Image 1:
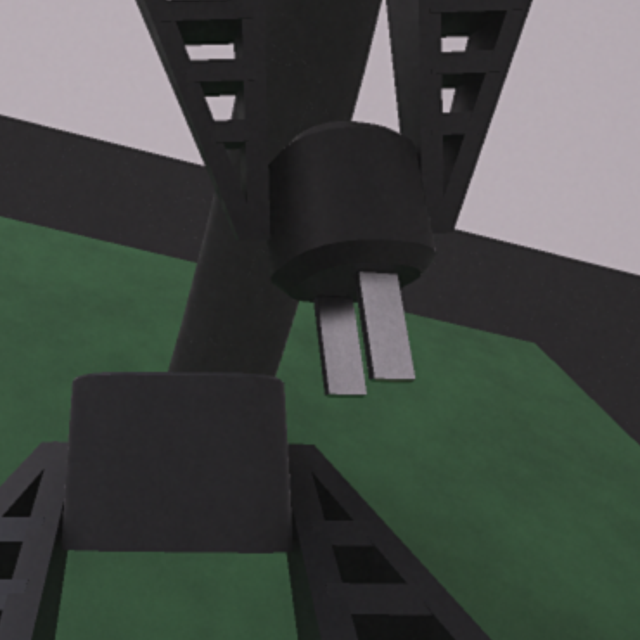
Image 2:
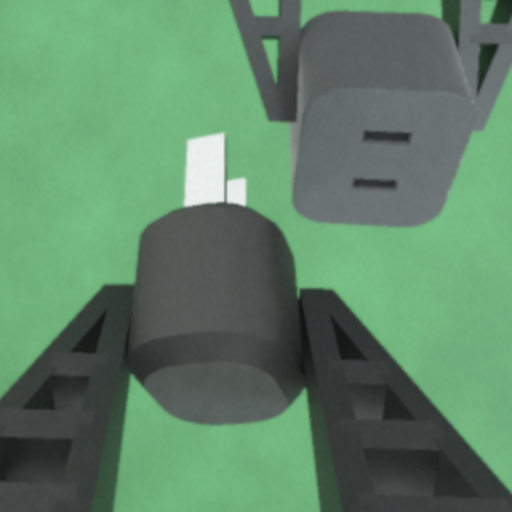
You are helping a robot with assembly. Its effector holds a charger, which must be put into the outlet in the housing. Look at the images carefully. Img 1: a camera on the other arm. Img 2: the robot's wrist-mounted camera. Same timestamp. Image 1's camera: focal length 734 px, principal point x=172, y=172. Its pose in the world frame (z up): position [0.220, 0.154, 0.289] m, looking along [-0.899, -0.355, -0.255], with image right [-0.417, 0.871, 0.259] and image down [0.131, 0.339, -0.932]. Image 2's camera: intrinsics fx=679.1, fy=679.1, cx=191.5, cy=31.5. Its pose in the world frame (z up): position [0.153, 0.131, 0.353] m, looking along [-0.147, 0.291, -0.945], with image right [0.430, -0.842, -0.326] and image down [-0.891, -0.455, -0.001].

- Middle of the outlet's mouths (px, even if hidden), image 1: x=176, y=393
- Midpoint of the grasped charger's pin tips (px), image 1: x=368, y=390
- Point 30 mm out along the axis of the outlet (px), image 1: x=177, y=200
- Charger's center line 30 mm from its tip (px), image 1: x=340, y=198
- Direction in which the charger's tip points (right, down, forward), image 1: [0.03, 0.90, -0.43]
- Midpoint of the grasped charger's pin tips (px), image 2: x=218, y=160
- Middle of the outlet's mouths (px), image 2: x=380, y=162
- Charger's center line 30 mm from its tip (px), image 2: x=217, y=332
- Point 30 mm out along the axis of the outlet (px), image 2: x=408, y=336
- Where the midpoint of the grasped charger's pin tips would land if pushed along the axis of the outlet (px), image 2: x=218, y=156
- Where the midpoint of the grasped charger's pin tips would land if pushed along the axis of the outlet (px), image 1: x=368, y=396
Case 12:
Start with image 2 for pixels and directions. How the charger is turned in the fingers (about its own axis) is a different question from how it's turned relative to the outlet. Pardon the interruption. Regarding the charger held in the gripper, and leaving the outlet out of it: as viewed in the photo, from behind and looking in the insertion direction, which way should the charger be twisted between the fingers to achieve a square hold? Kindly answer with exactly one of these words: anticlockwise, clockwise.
clockwise
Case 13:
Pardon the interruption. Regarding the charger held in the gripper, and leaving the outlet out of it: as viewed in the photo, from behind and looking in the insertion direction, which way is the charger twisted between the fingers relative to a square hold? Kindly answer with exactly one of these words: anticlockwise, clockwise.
anticlockwise
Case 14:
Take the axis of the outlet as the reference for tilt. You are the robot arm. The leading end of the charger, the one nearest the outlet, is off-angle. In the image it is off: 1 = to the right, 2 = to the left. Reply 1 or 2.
2
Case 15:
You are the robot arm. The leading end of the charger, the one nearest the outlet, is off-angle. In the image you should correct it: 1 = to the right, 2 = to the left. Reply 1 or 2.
1
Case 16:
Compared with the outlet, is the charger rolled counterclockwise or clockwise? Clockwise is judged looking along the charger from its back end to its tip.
Counterclockwise
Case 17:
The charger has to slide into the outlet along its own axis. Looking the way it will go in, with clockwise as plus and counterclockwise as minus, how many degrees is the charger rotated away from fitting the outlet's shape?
-17.7°
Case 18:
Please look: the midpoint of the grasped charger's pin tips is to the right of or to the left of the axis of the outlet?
Left
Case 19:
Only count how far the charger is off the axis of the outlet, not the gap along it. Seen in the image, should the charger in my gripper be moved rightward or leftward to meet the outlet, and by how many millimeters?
Rightward, 27.5 mm
